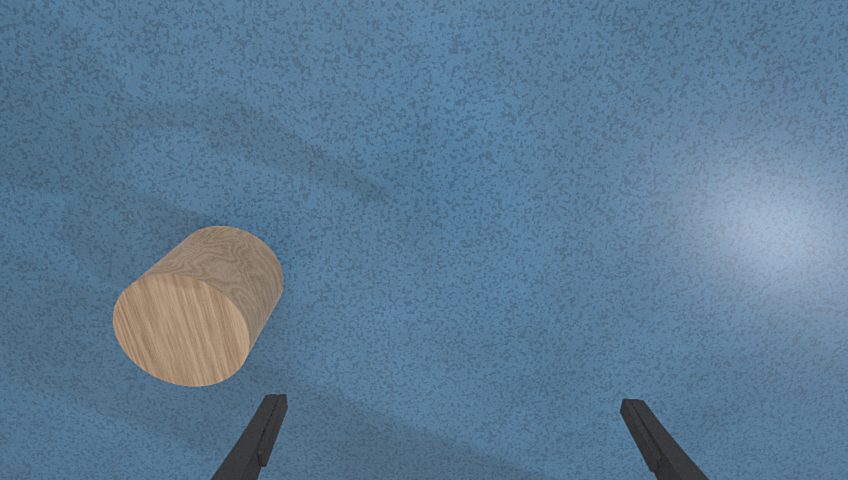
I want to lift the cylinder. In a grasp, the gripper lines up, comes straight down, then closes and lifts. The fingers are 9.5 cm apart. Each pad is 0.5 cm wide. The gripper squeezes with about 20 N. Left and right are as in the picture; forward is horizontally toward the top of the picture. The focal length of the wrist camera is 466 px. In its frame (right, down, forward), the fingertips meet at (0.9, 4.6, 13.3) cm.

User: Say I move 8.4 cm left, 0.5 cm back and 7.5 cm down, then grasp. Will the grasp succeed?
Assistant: Yes.

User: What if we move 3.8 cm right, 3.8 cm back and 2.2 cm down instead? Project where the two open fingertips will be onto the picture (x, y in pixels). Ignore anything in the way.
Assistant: (423, 440) and (685, 443)

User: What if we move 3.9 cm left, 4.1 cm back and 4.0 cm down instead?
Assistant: (228, 409) and (466, 412)

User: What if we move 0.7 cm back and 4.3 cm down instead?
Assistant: (320, 333) and (573, 336)
